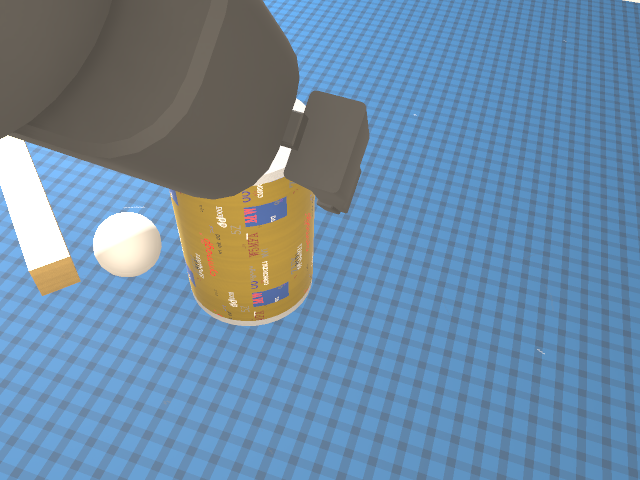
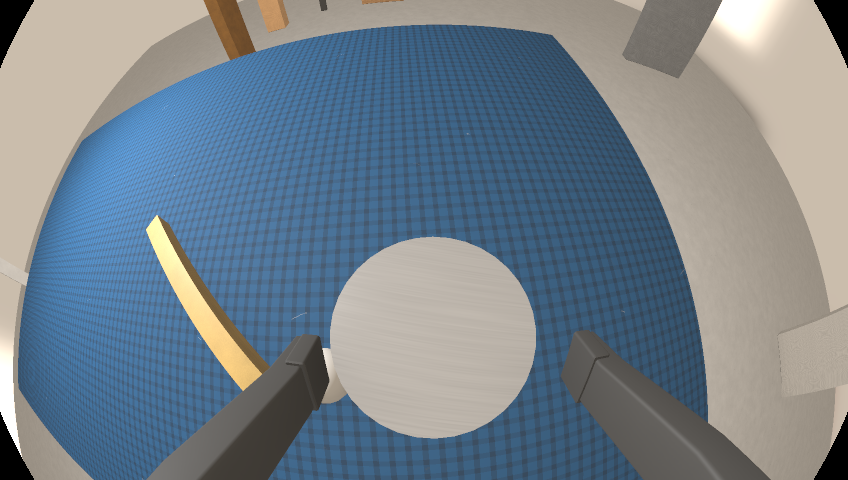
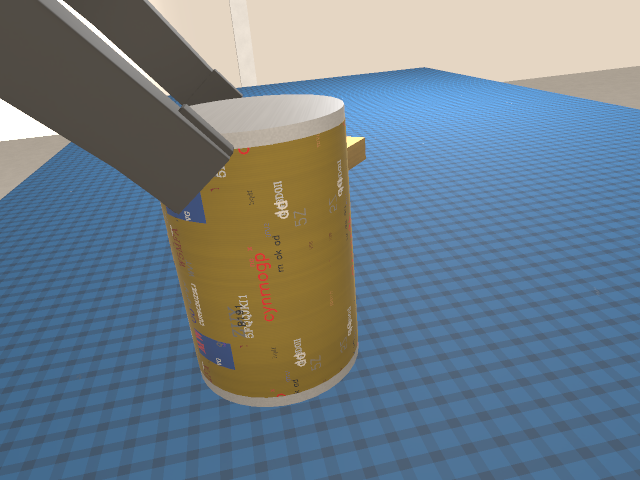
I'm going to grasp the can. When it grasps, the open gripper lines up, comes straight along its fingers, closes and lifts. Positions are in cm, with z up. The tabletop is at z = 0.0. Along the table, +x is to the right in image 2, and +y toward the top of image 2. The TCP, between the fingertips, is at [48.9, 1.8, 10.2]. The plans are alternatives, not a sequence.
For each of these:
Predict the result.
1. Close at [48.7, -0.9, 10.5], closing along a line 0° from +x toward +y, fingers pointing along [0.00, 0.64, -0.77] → It slips out as the fingers close.
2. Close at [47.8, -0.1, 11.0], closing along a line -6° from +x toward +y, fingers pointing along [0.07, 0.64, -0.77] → It slips out as the fingers close.
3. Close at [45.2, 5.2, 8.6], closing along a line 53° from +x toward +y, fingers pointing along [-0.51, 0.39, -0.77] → It's held firmly, and lifts cleanly.
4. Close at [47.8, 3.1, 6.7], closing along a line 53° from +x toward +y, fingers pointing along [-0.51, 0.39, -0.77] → It's held firmly, and lifts cleanly.
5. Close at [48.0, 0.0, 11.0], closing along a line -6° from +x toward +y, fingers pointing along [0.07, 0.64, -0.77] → It slips out as the fingers close.
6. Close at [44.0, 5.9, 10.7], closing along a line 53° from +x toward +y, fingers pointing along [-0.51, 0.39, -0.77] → It slips out as the fingers close.
